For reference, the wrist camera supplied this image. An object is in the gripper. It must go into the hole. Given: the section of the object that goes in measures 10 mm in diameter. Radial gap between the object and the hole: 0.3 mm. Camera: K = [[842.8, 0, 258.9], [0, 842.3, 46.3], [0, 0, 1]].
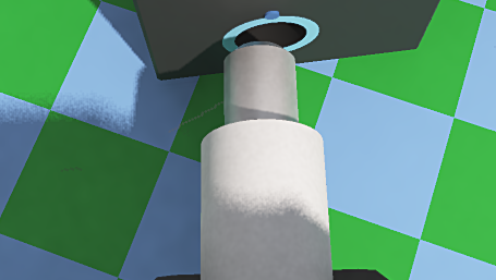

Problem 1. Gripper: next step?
Swing the object's rear end 5° right and 9° to the far side, pivoting on its tip. Move the object 2 mm right and 2 mm to the far side. Then guide it straight in.

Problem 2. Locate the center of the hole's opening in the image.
[270, 36]

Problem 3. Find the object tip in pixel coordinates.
[259, 53]

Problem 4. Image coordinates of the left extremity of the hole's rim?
[234, 42]

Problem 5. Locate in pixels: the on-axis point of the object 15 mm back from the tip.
[262, 152]

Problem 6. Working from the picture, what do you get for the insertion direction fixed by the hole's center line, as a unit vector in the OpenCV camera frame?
[-0.13, -0.92, 0.37]

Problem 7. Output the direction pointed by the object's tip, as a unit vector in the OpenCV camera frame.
[-0.03, -0.86, 0.50]

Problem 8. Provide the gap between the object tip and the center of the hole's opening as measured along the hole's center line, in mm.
3

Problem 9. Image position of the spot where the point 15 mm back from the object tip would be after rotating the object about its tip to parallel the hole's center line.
[273, 156]

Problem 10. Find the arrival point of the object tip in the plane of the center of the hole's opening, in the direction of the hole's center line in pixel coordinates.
[256, 34]
